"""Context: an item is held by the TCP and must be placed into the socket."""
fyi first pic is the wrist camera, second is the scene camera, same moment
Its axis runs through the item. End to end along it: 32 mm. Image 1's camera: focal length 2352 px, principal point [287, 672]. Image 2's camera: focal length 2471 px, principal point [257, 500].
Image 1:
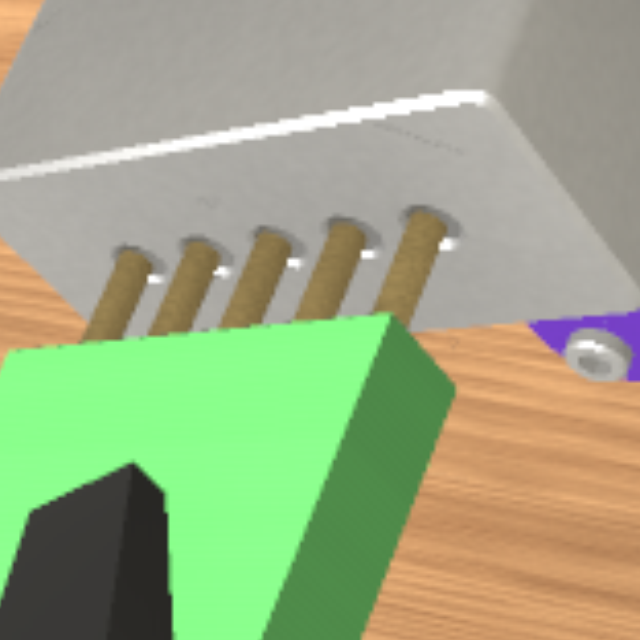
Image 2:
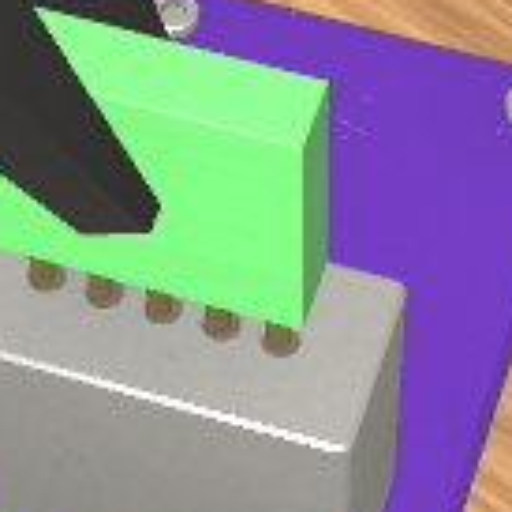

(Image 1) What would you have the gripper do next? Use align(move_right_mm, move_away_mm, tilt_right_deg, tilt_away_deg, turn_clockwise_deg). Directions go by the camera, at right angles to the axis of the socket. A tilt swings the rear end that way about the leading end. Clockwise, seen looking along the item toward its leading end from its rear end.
align(0.2, 0.3, 0, 0, 0)
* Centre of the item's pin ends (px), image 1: [274, 244]
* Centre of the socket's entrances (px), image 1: [278, 247]
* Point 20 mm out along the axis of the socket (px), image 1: [141, 568]
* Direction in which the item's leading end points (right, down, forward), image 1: [0.34, -0.87, 0.37]
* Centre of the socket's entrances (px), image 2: [163, 306]
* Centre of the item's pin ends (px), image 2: [160, 308]
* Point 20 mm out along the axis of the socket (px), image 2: [149, 164]
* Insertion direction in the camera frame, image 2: [0.02, 0.46, 0.89]
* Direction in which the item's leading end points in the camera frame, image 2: [0.02, 0.46, 0.89]
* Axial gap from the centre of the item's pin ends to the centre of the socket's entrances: 0.2 mm
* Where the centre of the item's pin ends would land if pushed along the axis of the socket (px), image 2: [160, 309]
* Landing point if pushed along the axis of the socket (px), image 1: [275, 242]
